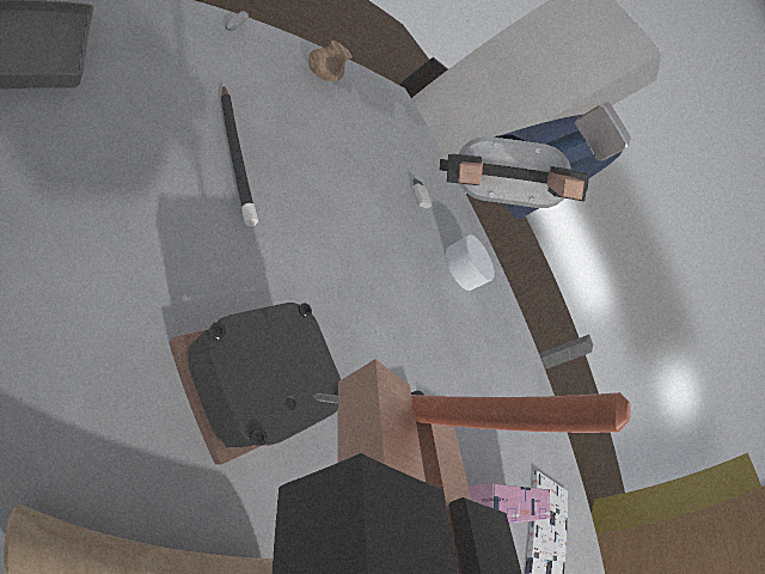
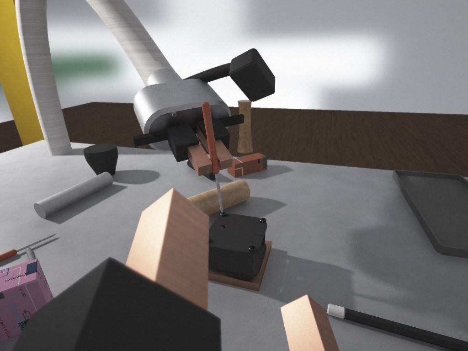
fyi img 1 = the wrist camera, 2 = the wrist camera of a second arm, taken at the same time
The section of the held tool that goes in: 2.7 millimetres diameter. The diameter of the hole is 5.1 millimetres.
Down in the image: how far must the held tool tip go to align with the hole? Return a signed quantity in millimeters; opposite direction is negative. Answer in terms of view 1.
0.2
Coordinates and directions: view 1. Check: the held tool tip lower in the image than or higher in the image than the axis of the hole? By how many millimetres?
0.2 mm higher
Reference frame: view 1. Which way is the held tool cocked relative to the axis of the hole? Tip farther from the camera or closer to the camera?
Farther
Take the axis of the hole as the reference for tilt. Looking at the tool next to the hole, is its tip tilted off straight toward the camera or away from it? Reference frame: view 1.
Its tip is tilted off away from the camera.
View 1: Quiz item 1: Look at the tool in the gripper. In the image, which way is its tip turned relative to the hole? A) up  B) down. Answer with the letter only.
A
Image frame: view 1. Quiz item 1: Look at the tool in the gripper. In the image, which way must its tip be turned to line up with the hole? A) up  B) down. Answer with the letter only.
B
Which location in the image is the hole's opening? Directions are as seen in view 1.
(291,403)
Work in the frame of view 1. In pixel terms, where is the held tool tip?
(313,396)
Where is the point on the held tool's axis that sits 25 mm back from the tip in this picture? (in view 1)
(351,401)
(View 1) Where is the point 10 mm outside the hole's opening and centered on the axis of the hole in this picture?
(304,399)
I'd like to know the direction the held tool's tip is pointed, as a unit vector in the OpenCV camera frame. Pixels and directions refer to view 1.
[-0.63, 0.19, 0.75]
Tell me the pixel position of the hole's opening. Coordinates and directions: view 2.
(223,226)
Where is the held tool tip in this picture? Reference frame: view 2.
(222,214)
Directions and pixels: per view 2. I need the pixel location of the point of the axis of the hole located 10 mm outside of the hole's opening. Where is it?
(222,218)
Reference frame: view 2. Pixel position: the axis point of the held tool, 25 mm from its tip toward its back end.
(218,188)
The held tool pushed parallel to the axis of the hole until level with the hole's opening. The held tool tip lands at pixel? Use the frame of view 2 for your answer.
(223,227)
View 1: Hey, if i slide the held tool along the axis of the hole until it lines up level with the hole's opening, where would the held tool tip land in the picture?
(292,402)
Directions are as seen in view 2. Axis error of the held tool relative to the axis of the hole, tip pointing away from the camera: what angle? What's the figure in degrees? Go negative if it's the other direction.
-14
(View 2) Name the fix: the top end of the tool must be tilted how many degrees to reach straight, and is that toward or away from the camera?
14 degrees toward the camera
